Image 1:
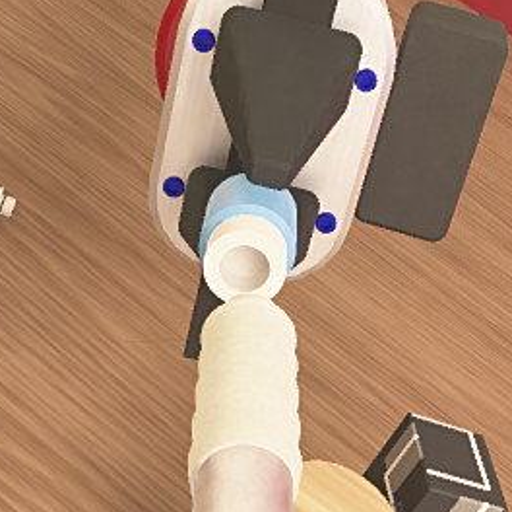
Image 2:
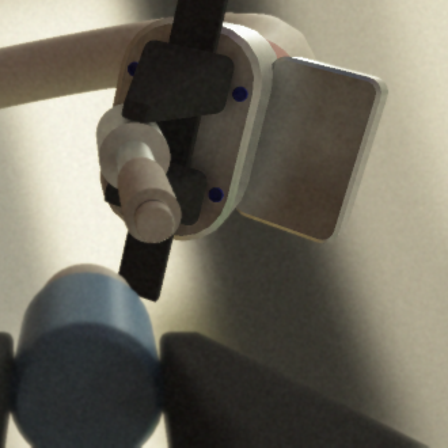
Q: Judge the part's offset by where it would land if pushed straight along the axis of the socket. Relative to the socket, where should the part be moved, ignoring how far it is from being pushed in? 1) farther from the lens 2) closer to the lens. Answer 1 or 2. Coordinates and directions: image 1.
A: 1

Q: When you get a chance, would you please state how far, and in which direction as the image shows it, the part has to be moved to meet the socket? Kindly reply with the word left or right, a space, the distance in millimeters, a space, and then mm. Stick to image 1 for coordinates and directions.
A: left 1.5 mm

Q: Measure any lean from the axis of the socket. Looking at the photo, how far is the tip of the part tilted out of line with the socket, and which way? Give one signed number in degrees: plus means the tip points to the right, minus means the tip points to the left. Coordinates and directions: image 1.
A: -2°

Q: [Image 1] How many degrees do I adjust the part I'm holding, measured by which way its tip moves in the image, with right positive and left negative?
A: 2°

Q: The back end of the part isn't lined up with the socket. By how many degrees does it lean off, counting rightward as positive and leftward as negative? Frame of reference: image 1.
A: +2°
